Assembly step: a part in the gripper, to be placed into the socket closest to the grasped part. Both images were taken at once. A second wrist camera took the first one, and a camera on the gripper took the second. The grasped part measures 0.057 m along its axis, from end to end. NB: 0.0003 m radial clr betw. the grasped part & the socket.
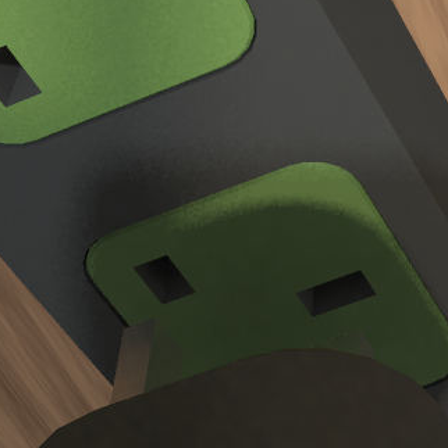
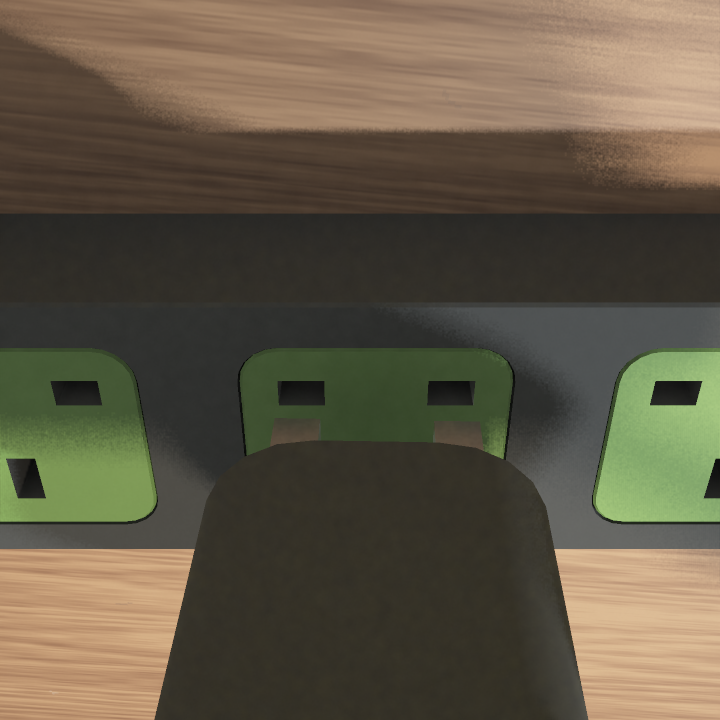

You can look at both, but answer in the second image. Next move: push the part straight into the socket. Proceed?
Yes. It's lined up and straight, so slide it straight in.
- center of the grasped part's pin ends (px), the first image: [276, 368]
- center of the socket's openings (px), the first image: [279, 313]
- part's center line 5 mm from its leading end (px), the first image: [274, 405]
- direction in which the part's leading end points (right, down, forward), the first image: [-0.05, -0.54, 0.84]
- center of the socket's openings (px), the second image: [375, 442]
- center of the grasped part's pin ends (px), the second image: [376, 479]
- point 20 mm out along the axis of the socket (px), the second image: [377, 539]
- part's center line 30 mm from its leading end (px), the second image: [373, 652]
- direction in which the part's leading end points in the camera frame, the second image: [0.03, -0.58, 0.82]
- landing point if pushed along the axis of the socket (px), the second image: [375, 442]
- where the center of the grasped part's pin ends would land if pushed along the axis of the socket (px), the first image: [279, 313]
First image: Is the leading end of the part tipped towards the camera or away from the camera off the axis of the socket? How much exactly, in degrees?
towards, 1°
